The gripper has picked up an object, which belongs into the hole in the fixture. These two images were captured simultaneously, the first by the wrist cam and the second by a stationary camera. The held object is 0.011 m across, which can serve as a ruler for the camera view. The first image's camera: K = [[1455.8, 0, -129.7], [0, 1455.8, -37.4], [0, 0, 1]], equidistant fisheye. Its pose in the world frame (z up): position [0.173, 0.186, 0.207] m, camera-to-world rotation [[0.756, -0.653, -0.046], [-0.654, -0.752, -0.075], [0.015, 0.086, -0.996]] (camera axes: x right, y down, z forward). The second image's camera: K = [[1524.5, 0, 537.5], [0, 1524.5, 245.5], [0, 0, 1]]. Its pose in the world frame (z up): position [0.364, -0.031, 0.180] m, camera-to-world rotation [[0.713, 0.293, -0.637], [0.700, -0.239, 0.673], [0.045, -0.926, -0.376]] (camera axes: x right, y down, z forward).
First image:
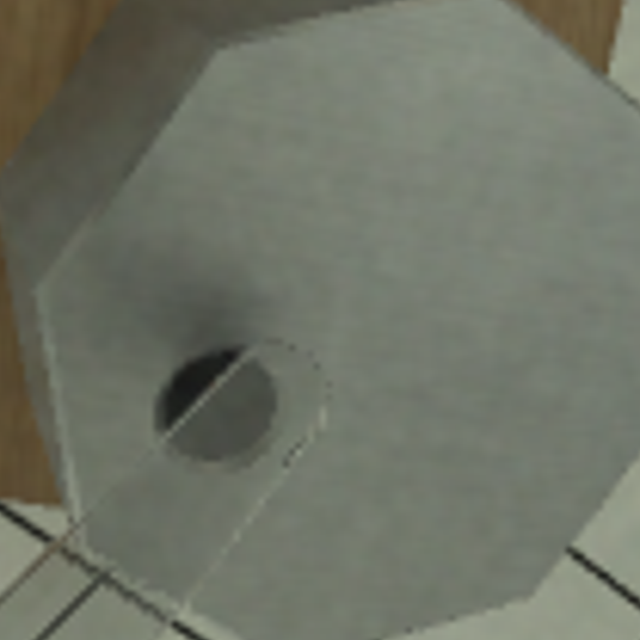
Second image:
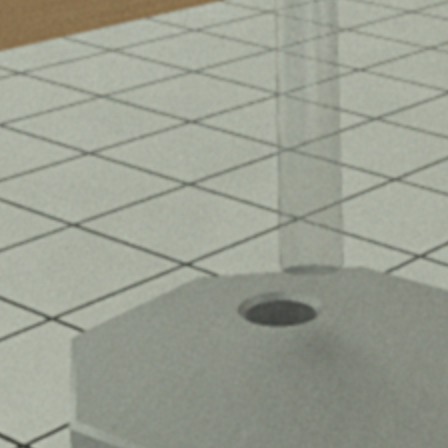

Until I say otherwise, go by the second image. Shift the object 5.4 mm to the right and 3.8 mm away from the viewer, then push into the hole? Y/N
No. That move goes the wrong way. Tilt the object's tail end 34.2° toward the viewer, pivoting on its leading end. Move the object 5.4 mm to the left and 3.8 mm away from the viewer. Then push it straight in.
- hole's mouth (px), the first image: (222, 411)
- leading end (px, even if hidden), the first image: (281, 390)
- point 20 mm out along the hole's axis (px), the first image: (273, 490)
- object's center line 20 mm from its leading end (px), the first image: (210, 473)
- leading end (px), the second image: (311, 270)
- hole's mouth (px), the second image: (280, 308)
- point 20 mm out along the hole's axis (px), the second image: (278, 202)
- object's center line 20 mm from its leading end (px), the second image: (309, 157)
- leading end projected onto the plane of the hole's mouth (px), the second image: (312, 317)
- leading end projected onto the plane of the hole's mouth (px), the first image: (257, 359)

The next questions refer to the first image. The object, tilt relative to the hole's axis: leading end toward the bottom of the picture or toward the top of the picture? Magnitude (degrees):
2.4° up

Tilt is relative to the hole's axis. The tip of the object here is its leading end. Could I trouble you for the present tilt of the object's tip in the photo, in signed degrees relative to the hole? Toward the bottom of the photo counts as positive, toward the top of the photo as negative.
-2.4°

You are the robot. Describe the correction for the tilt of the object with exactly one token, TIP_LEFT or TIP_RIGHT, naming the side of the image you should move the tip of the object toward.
TIP_LEFT

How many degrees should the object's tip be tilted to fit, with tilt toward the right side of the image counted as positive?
-34.0°
